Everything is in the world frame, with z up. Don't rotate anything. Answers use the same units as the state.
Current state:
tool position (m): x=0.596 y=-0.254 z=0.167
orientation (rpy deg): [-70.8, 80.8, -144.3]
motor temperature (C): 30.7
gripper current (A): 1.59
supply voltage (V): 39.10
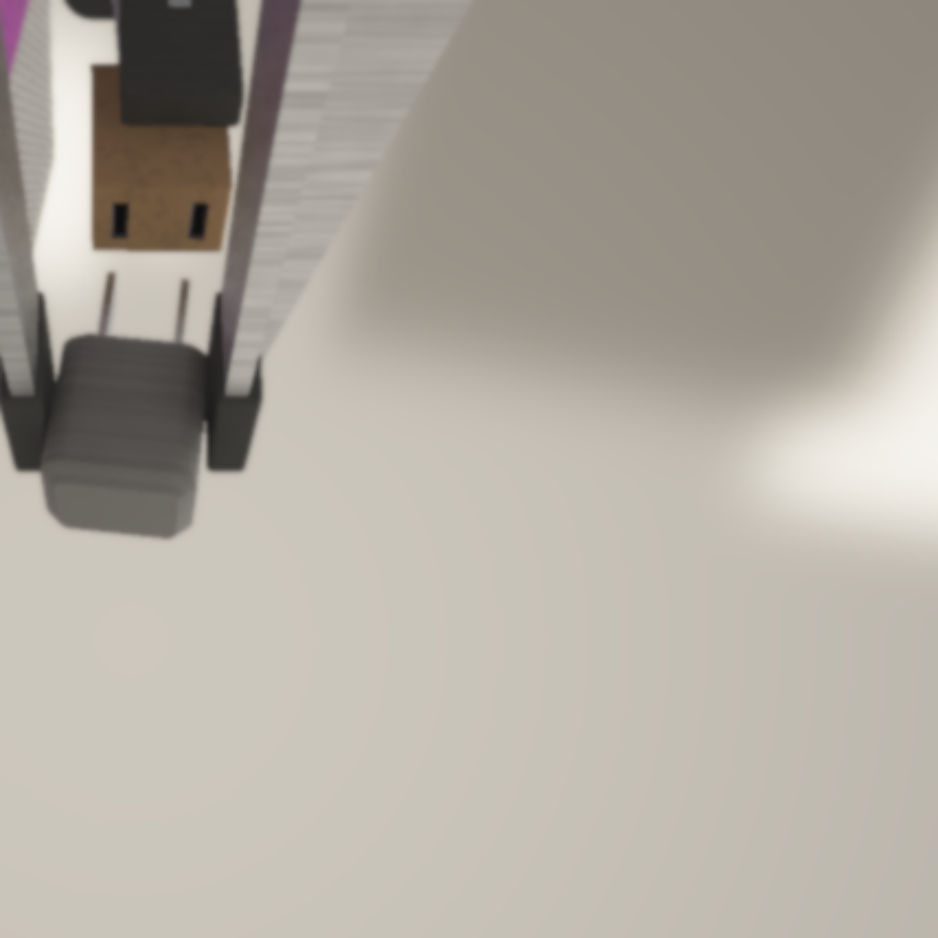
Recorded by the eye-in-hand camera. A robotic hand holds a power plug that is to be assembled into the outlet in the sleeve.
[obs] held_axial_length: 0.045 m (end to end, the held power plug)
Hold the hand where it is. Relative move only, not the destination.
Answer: x=0.000 y=0.000 z=0.000
